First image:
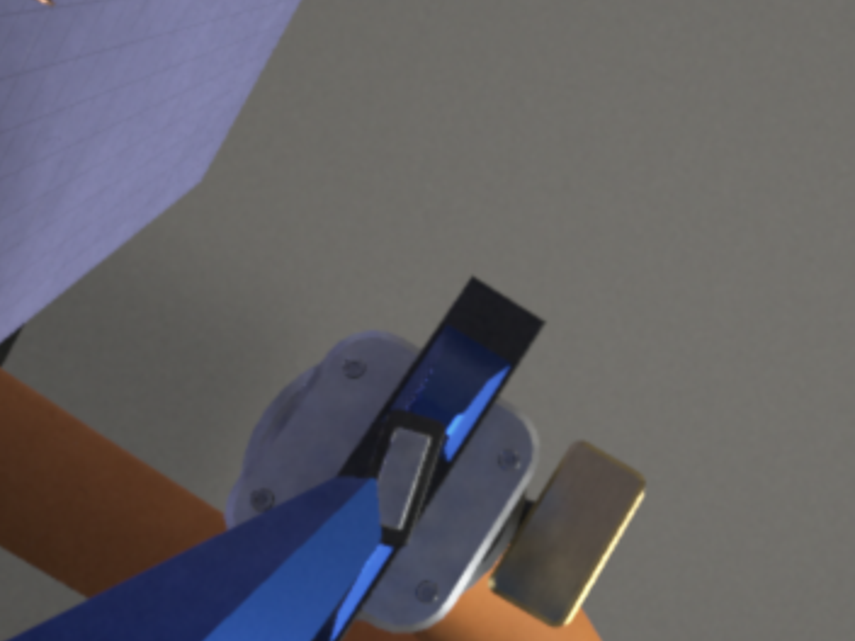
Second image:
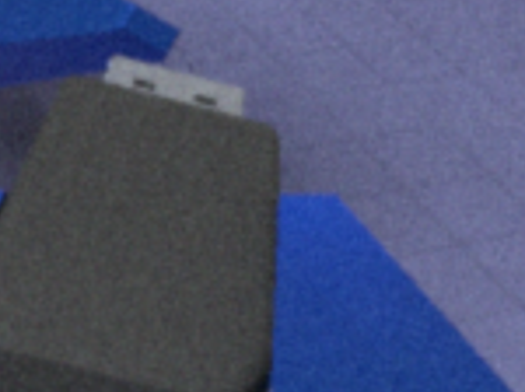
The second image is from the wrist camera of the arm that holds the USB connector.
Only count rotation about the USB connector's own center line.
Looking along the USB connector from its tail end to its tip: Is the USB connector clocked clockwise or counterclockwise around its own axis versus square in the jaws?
clockwise
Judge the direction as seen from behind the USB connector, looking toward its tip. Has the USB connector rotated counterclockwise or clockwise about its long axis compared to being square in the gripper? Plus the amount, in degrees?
15° clockwise
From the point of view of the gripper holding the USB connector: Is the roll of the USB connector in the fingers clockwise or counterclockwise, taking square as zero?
clockwise
